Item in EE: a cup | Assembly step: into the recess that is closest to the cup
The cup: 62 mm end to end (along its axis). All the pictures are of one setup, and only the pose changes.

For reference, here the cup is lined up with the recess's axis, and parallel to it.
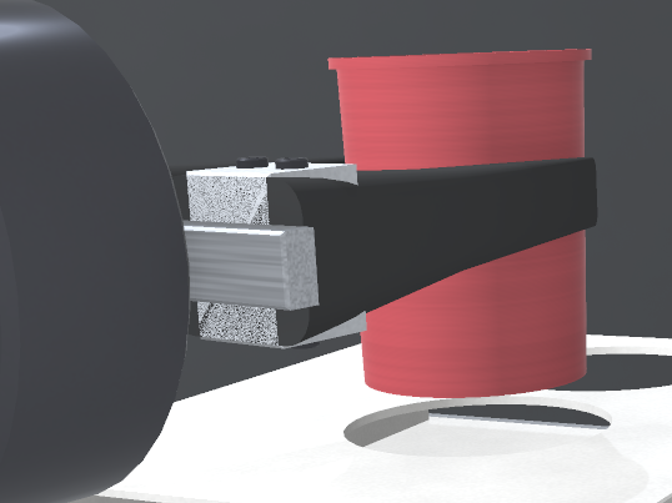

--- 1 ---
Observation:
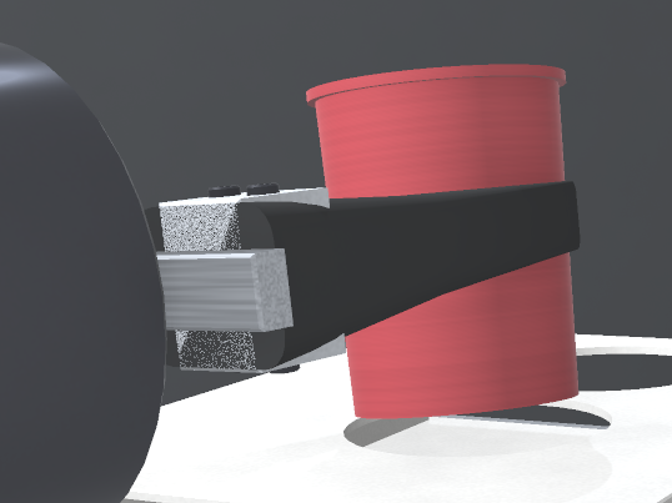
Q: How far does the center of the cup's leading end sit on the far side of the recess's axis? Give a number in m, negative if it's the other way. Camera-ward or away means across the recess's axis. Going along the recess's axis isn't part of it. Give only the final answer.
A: -0.005

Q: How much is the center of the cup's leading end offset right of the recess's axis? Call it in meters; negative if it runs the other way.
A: -0.002
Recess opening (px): (478, 424)
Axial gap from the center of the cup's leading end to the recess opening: 0.005 m

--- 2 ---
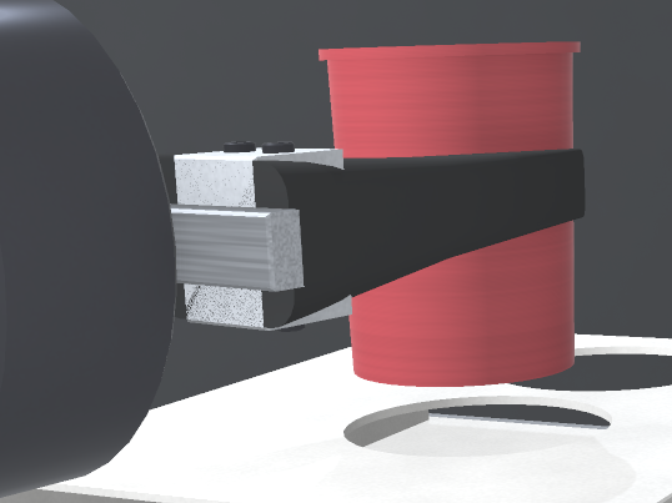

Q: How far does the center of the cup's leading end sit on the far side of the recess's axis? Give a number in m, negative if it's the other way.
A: 0.003

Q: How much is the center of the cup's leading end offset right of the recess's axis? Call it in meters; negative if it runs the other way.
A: -0.002
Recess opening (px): (478, 424)
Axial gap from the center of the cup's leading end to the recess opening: 0.012 m

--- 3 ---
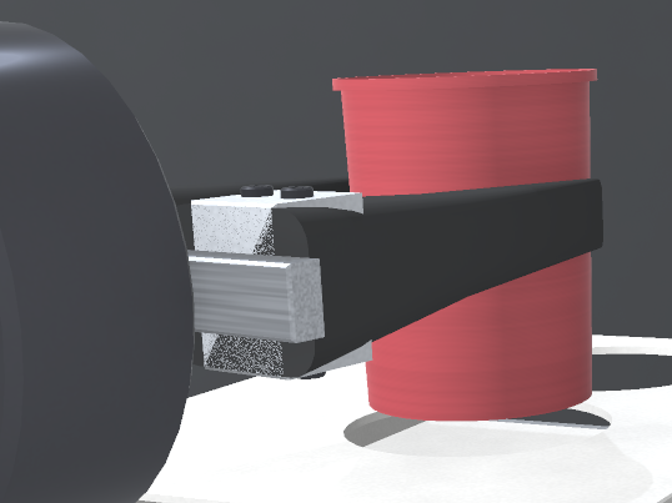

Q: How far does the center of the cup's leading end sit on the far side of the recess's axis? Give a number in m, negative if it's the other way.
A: -0.003

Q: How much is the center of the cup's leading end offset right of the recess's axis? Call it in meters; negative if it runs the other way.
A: 0.001
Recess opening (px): (478, 424)
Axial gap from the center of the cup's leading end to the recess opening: 0.006 m

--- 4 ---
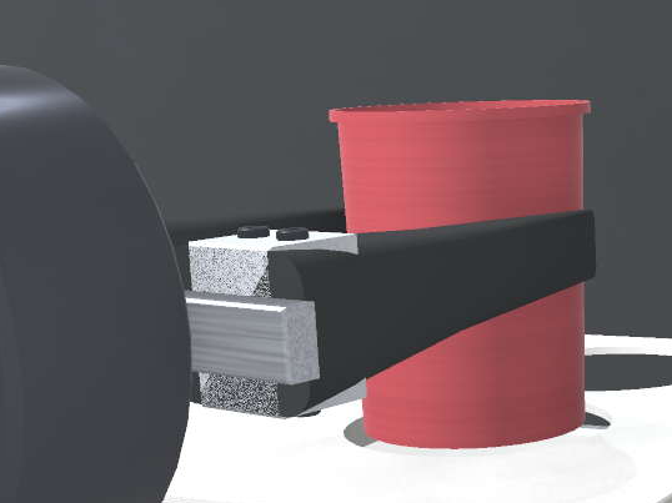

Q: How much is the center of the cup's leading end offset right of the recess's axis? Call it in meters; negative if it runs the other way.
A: -0.001
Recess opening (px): (478, 424)
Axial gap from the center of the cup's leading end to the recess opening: 0.000 m
